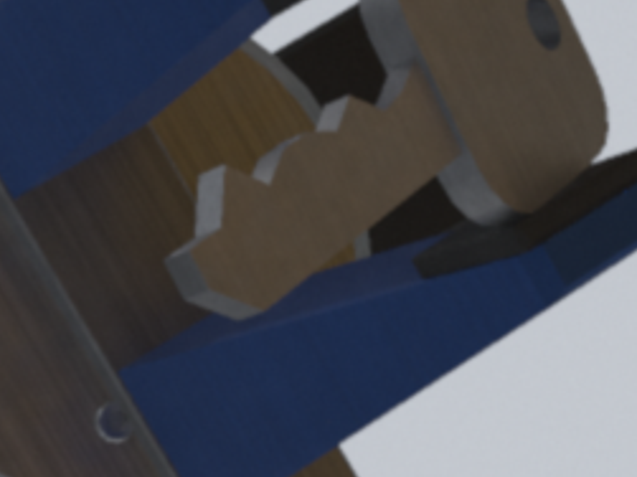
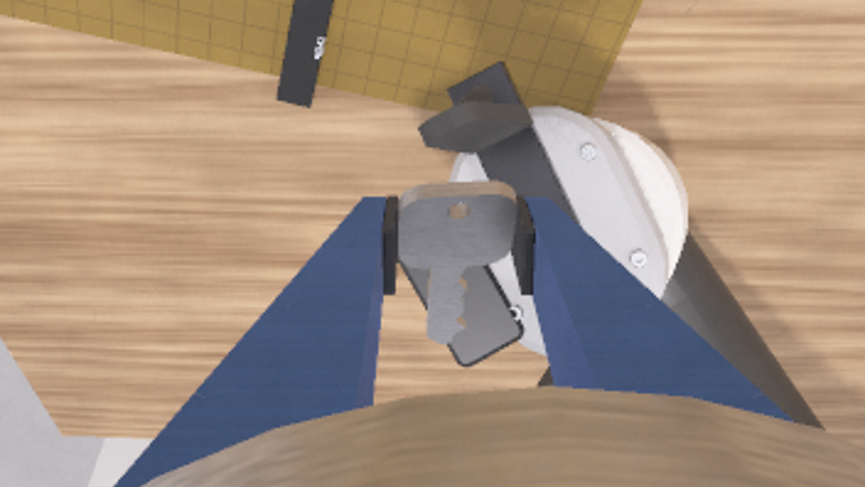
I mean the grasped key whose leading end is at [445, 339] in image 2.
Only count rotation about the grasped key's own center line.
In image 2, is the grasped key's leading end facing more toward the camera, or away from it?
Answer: Away
